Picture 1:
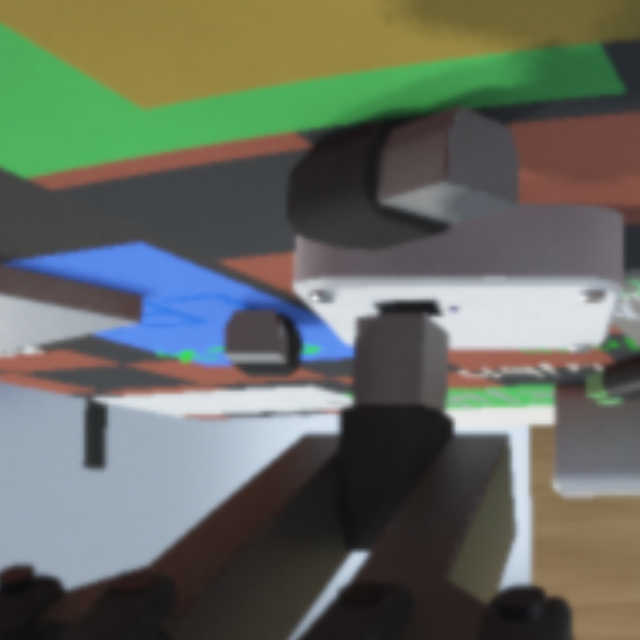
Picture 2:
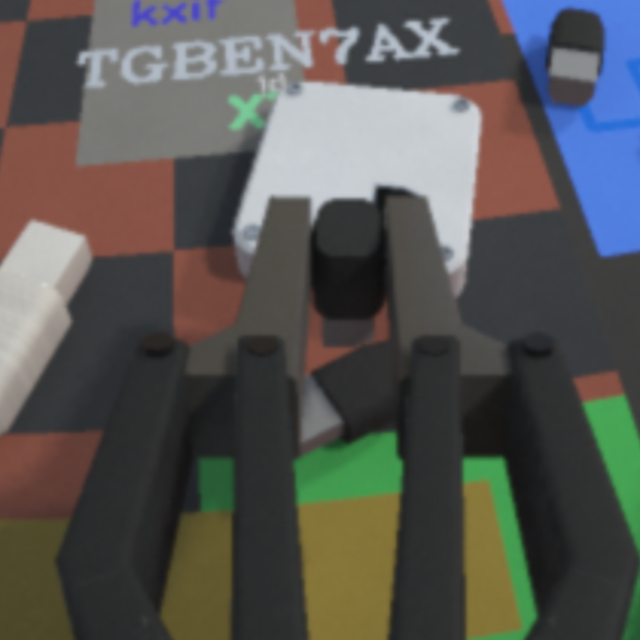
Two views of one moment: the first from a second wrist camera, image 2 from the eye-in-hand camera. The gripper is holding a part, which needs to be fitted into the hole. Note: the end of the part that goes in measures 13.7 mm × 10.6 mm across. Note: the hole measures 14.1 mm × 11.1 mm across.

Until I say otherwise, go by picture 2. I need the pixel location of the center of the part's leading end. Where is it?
(348, 321)

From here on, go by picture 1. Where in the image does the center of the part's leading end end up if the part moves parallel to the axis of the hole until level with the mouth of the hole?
(404, 247)

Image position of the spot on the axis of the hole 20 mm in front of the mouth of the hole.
(405, 419)

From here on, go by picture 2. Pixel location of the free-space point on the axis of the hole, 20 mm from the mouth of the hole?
(395, 152)

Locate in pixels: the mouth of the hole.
(394, 208)

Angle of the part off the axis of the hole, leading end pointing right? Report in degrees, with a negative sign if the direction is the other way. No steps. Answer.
-1.1

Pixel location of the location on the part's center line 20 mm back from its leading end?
(348, 265)

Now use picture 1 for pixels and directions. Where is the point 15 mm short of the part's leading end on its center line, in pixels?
(397, 429)

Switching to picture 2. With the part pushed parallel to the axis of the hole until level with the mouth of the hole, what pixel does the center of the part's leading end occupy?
(349, 348)

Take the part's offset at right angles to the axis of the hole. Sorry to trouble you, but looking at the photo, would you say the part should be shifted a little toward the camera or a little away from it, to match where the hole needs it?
away

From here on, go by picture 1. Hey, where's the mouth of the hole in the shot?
(408, 308)

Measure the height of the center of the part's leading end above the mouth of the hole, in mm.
10.9

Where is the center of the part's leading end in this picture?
(401, 322)

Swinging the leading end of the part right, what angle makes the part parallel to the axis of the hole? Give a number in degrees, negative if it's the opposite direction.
-1.2
